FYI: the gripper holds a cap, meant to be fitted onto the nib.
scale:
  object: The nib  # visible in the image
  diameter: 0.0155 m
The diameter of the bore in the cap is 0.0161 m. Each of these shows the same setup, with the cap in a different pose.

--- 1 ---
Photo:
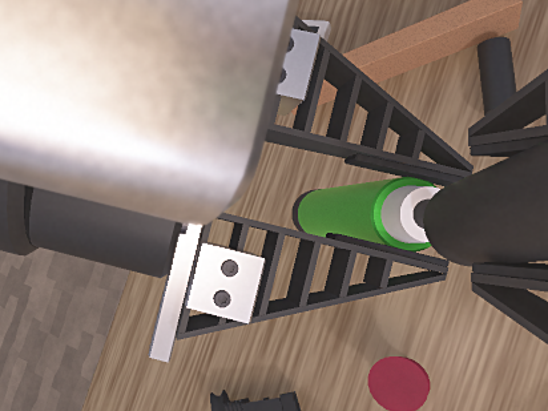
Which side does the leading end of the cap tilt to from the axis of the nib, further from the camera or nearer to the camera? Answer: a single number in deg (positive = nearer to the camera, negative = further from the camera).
-7.1

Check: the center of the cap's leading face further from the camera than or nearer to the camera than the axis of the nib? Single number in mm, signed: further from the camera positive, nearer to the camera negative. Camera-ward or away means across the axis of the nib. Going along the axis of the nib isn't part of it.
-1.0

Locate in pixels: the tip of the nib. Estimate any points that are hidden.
(442, 214)

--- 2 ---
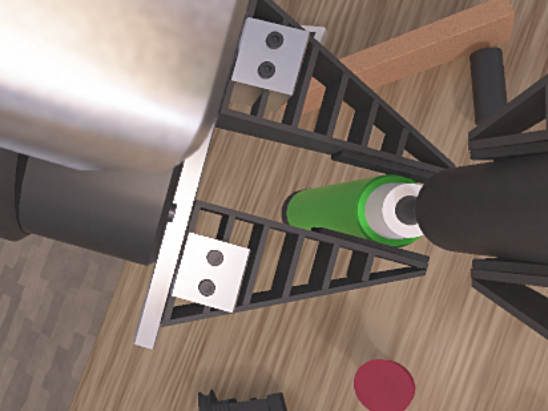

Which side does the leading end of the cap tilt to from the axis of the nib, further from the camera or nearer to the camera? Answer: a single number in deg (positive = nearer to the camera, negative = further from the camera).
0.0

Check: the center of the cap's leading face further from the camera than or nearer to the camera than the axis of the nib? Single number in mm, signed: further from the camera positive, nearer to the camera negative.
0.0

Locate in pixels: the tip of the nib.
(422, 210)

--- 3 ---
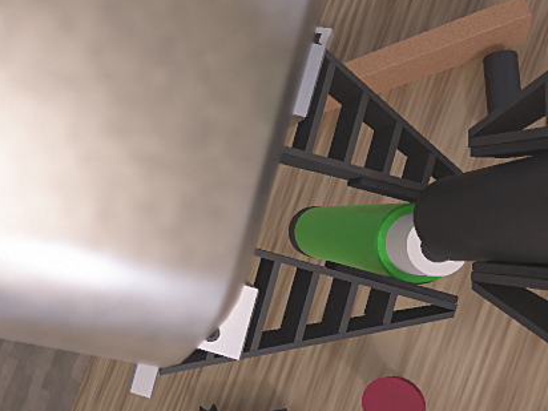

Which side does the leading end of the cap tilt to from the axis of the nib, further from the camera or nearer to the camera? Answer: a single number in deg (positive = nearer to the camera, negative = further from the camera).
2.1

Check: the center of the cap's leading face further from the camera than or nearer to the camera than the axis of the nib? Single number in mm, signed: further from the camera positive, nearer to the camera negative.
-0.5

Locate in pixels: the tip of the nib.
(453, 247)
